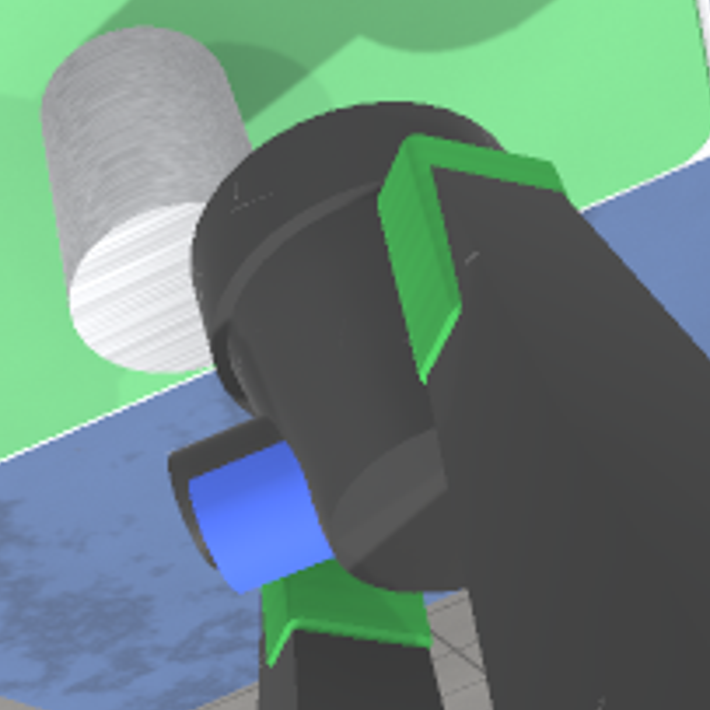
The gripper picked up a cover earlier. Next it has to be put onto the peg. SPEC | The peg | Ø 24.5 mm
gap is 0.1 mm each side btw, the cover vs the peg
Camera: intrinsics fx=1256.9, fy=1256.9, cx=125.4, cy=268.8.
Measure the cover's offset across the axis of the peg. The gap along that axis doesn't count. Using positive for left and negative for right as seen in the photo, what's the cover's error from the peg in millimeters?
-19.0 mm
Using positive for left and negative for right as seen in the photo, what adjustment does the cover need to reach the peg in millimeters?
+19.0 mm
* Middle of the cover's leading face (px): [355, 241]
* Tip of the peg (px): [182, 292]
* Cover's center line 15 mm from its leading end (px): [397, 340]
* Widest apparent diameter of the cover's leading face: 342 px
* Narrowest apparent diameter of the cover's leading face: 243 px
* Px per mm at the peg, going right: 9.3
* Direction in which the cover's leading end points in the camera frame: [-0.14, -0.65, 0.74]
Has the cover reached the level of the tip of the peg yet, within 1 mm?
Yes
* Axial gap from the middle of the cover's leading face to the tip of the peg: 0.1 mm
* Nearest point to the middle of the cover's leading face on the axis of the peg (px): [183, 293]
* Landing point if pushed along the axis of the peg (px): [354, 240]
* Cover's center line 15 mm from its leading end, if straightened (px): [397, 340]
